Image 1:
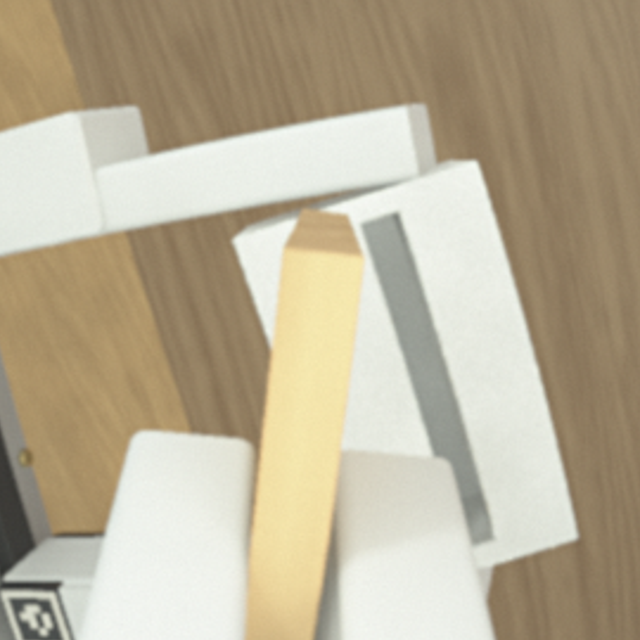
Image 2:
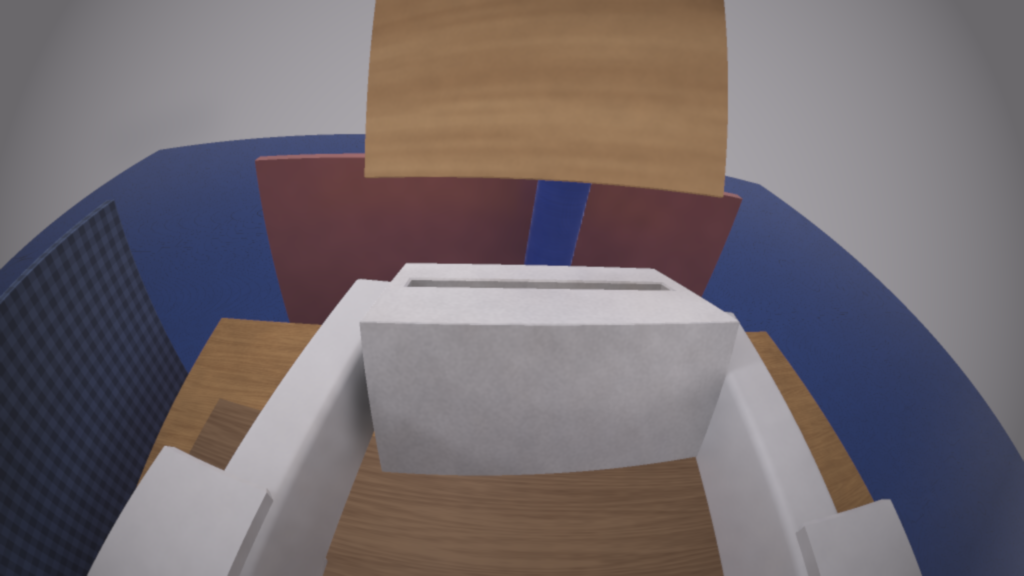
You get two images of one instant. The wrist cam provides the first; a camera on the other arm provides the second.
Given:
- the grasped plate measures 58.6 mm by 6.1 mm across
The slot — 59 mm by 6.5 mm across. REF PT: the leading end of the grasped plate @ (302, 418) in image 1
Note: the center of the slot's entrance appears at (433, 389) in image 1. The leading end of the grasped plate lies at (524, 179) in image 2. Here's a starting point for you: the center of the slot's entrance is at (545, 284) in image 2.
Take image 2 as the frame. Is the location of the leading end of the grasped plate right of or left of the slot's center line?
Left
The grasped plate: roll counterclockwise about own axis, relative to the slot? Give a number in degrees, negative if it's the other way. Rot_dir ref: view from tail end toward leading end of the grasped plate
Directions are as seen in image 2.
-24.9
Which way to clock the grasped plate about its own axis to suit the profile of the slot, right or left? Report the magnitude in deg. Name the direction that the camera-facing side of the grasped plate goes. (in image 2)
Right, 24.9°
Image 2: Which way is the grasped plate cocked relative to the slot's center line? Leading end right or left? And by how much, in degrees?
0.0°
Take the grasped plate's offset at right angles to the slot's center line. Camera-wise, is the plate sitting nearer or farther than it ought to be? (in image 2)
nearer
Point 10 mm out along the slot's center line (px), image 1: (440, 405)
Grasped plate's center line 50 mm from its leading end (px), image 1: (285, 572)
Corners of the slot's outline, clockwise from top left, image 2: (411, 277), (661, 282), (673, 290), (406, 286)
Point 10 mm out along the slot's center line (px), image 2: (548, 238)
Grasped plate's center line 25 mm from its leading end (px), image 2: (530, 26)
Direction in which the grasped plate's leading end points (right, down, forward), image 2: [-0.04, 0.96, 0.28]
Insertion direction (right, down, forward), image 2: [-0.04, 0.96, 0.28]
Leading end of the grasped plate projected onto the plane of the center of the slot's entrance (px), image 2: (518, 315)
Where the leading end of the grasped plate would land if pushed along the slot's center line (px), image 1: (306, 381)
